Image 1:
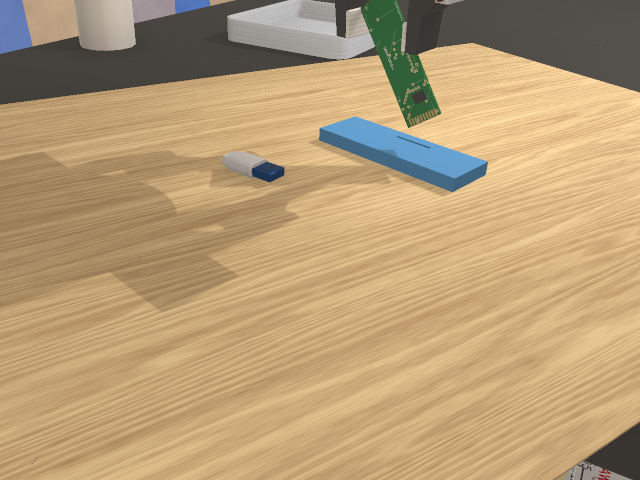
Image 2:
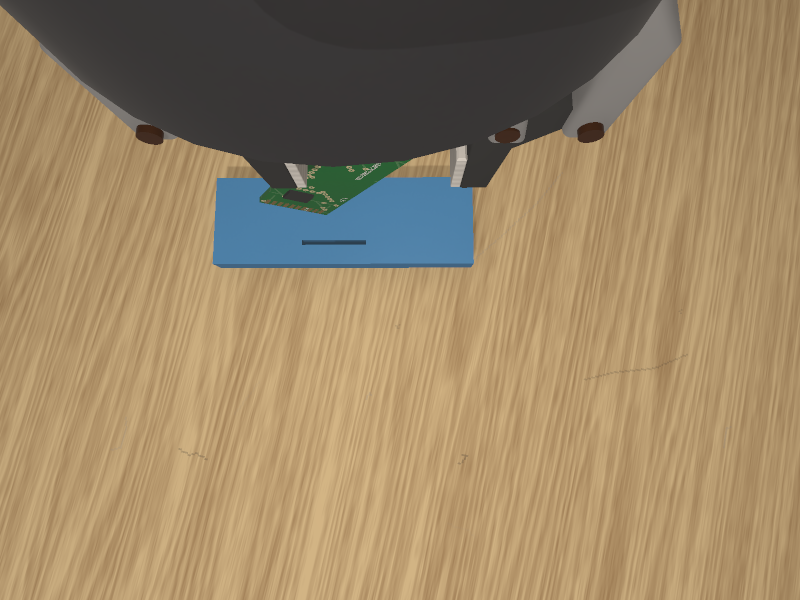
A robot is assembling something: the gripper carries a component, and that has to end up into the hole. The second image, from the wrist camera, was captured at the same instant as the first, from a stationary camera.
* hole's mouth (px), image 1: (413, 142)
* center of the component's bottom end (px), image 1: (424, 121)
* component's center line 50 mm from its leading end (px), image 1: (389, 33)
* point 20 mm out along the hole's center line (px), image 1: (417, 108)
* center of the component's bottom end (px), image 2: (294, 206)
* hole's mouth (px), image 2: (334, 242)
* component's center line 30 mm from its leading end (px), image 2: (334, 175)
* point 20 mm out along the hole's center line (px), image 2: (324, 227)
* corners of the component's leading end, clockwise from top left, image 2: (259, 197), (326, 210), (326, 215), (259, 202)
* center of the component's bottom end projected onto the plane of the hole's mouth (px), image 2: (305, 221)
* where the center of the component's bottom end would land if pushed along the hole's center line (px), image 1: (420, 150)

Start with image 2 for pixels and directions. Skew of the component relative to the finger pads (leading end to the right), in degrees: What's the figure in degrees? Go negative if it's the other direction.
-34

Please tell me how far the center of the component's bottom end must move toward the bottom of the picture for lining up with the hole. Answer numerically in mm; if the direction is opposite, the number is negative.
7.7

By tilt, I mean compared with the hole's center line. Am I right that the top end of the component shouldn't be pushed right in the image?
Yes

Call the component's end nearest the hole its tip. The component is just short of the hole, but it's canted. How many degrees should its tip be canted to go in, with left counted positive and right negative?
-34°

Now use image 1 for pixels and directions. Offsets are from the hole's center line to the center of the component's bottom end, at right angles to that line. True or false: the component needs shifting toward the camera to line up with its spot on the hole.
False
